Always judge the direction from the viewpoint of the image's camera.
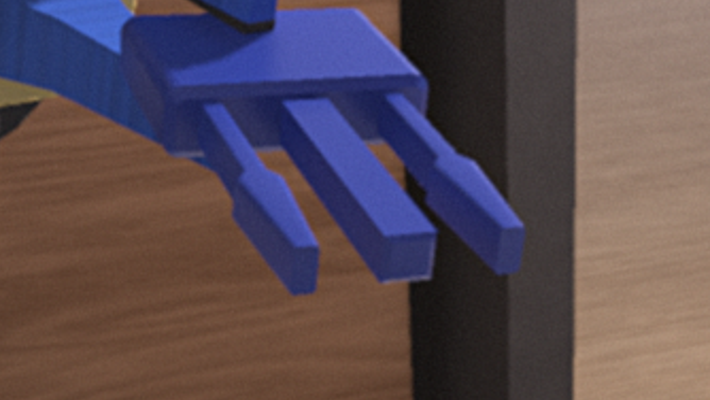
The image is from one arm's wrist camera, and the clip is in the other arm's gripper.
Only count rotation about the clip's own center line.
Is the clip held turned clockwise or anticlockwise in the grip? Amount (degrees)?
4° anticlockwise
